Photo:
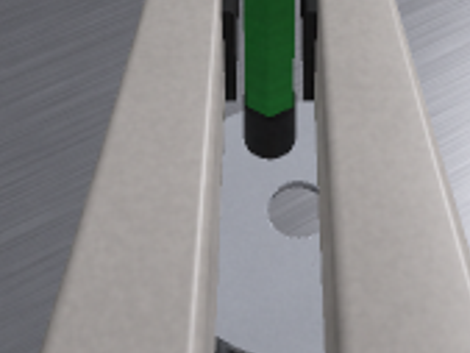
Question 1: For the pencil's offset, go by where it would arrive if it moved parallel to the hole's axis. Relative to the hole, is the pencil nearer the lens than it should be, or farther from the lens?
Nearer
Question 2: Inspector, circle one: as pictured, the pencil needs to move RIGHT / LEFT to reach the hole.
Right
